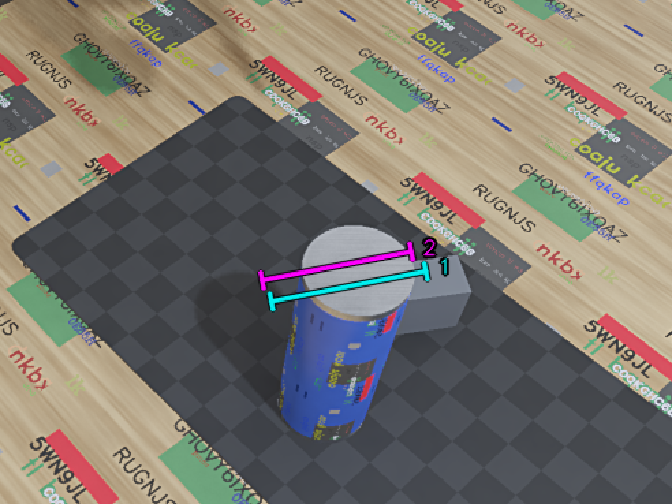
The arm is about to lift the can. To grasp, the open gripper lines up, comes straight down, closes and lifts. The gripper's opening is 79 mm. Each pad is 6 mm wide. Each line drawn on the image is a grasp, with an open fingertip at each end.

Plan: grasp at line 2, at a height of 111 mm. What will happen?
A finger catches its edge, and pushes it aside.
